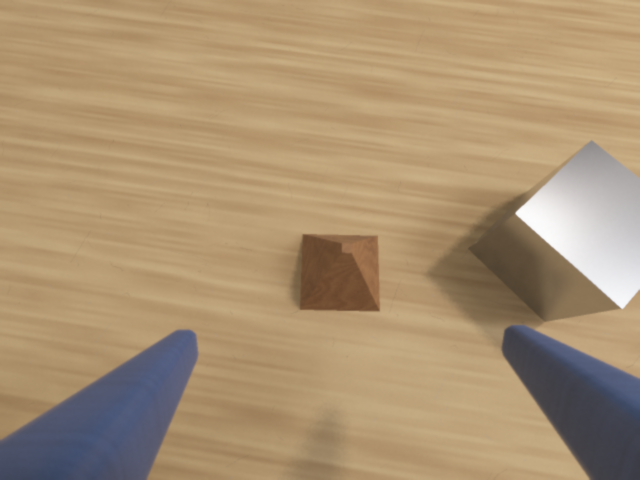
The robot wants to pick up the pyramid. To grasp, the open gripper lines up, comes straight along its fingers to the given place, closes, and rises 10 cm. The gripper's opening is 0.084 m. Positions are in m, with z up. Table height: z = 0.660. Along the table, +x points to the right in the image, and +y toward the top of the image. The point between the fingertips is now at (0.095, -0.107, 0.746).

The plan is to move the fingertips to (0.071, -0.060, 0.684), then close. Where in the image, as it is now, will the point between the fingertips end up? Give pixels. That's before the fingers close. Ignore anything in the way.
(285, 243)

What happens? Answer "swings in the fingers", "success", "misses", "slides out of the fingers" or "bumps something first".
success

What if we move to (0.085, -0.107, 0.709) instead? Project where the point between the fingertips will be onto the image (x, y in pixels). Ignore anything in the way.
(314, 347)

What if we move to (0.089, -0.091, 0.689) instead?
(324, 308)

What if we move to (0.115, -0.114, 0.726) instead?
(408, 366)

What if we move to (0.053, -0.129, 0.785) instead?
(118, 467)
